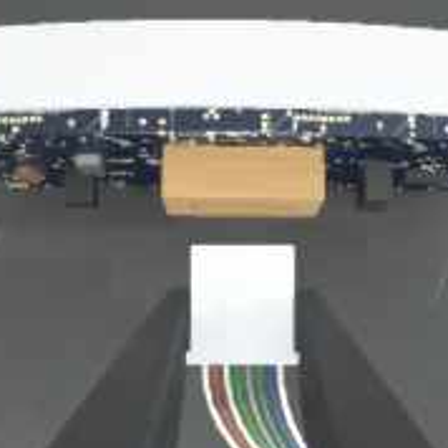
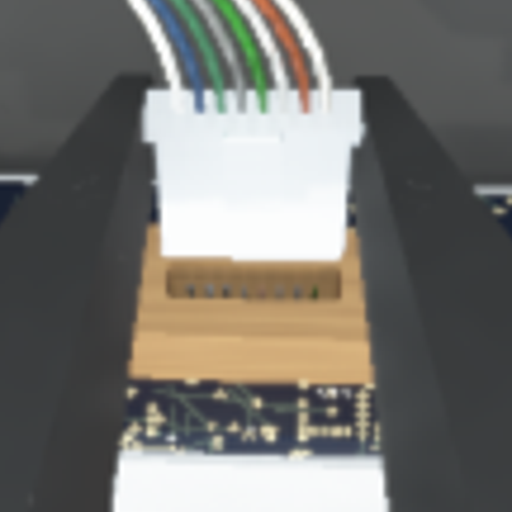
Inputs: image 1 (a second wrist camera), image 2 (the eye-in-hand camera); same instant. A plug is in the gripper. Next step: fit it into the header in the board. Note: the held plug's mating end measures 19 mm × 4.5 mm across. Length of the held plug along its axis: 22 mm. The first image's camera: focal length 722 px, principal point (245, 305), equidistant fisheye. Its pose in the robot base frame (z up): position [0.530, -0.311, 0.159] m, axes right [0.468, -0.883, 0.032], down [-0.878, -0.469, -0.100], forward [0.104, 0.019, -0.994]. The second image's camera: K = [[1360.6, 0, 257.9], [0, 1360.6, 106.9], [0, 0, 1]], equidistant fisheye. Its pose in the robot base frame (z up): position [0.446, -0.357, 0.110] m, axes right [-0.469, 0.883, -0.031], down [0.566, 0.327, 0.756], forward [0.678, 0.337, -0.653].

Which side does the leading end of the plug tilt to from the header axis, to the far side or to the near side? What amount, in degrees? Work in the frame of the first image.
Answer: 0°

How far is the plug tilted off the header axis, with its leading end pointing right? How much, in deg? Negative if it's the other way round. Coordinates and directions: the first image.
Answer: 0
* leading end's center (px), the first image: (242, 247)
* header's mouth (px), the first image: (242, 207)
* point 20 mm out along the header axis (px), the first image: (242, 312)
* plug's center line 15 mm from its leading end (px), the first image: (242, 327)
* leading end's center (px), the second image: (253, 241)
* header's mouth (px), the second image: (253, 281)
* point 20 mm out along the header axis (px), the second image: (253, 171)
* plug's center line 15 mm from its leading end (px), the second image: (253, 154)
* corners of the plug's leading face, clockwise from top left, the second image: (165, 224), (340, 224), (342, 259), (164, 258)
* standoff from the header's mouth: 7.8 mm
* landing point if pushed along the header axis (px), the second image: (253, 281)
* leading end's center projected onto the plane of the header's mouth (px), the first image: (242, 207)
